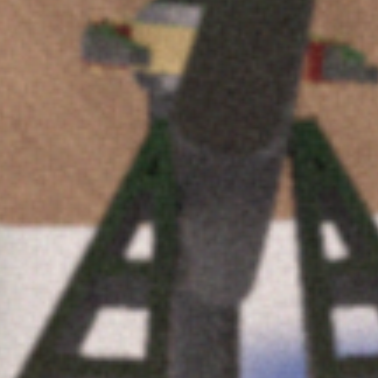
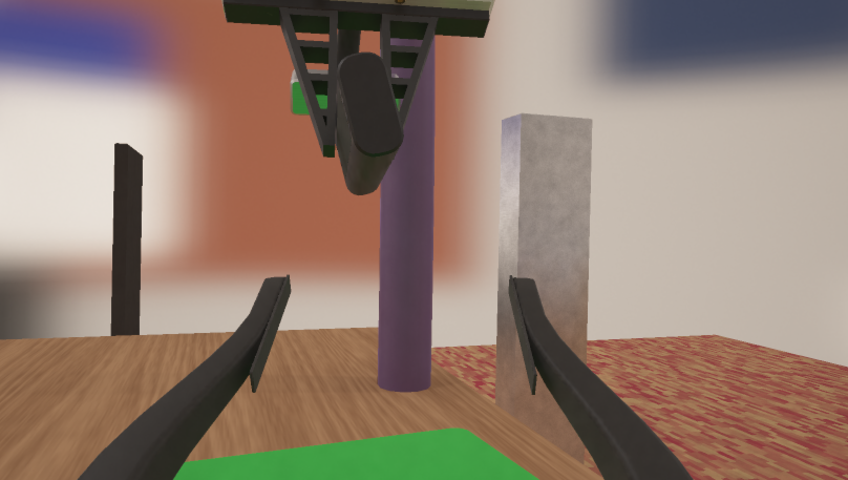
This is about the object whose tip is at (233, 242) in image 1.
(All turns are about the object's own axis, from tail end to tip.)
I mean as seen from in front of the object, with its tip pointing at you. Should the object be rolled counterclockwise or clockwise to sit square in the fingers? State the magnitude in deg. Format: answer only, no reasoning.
clockwise, 15 degrees
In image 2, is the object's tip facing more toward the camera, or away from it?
toward
